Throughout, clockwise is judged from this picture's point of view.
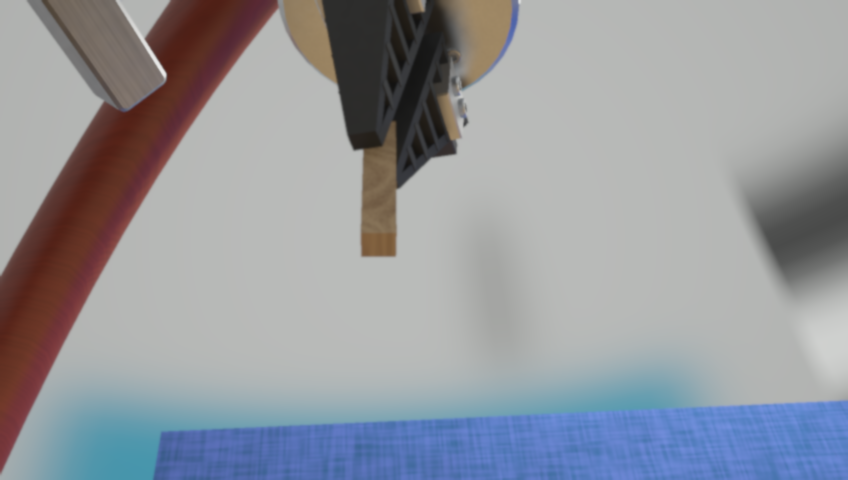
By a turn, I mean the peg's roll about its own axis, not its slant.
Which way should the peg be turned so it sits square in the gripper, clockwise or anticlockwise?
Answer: Anticlockwise

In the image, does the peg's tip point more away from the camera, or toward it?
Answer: Toward
